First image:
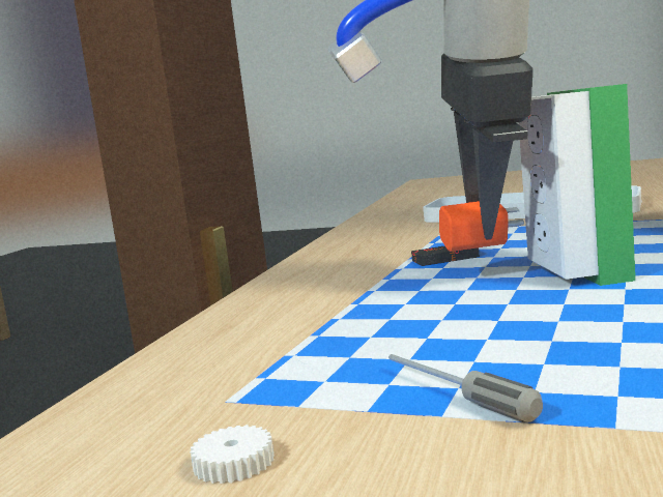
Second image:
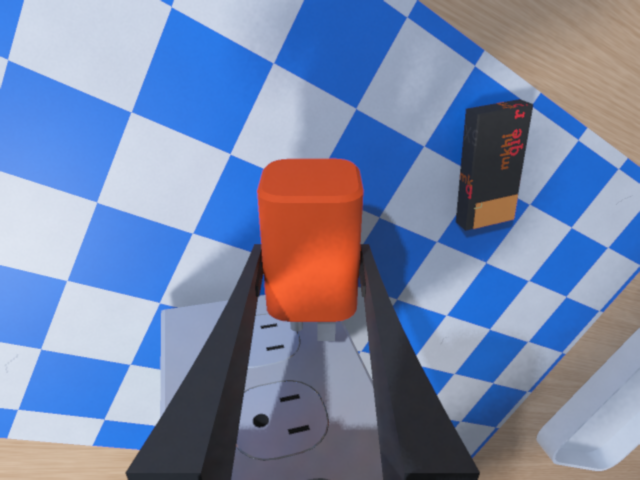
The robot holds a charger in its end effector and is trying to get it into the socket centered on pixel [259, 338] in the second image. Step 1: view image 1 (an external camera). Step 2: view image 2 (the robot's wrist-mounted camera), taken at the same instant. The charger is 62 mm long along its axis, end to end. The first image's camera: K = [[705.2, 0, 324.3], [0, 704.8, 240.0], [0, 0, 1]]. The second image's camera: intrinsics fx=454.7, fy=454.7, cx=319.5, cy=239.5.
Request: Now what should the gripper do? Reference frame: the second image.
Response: Tilt the charger's rear end 2 deg to the right, pivoting on its tip. Turn it 16 deg anticlockwise, as seen from its rear end. Shift the charger 20.4 mm to the left and 5.0 mm further from the camera. Then push it straight in.
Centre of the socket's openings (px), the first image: (541, 232)
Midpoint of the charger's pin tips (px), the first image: (520, 219)
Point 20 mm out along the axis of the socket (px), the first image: (516, 236)
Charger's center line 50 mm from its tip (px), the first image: (458, 227)
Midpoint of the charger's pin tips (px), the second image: (312, 328)
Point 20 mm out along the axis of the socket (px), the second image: (257, 298)
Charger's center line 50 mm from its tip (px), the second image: (311, 209)
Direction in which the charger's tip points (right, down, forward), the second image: [0.00, 0.85, 0.52]
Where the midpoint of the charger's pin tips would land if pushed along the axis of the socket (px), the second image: (311, 346)
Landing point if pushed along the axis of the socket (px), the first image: (531, 217)
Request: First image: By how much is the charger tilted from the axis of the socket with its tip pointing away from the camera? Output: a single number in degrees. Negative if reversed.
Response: 2
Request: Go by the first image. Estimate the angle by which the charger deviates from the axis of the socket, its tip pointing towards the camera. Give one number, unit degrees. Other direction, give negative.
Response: -2
